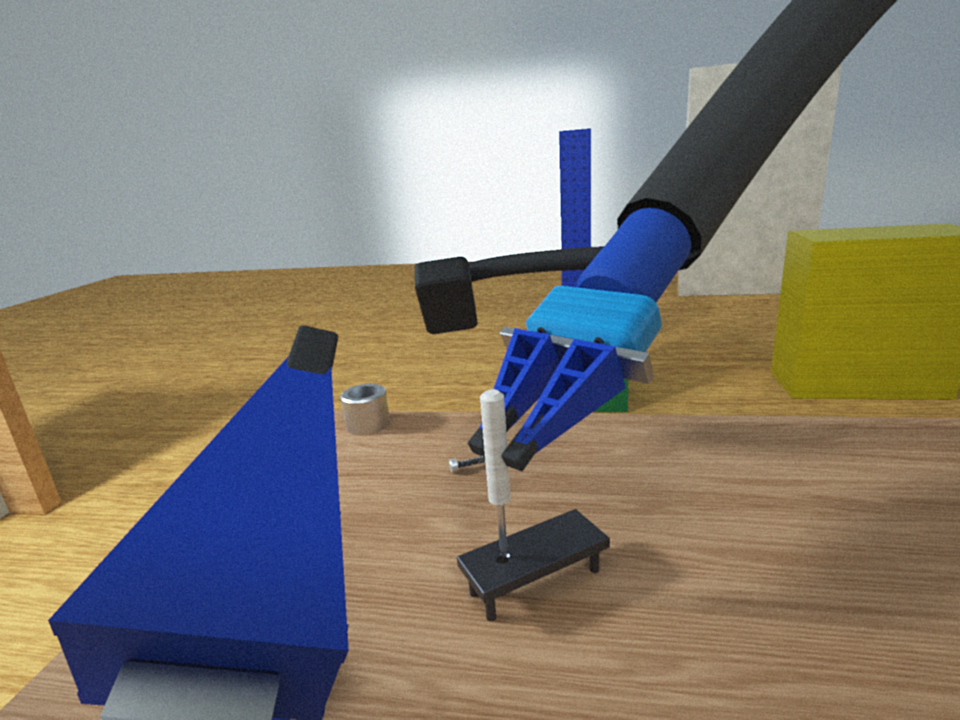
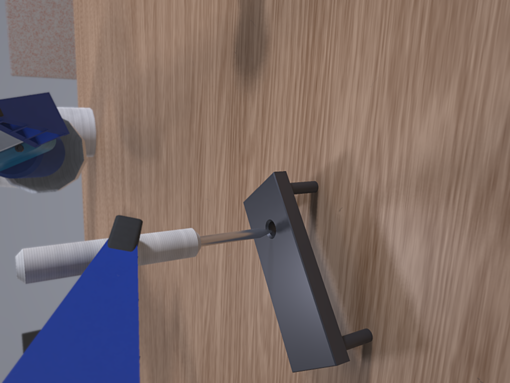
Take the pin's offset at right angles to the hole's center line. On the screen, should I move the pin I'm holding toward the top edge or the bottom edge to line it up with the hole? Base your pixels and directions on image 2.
top
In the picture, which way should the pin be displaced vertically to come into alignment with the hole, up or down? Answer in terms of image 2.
Up
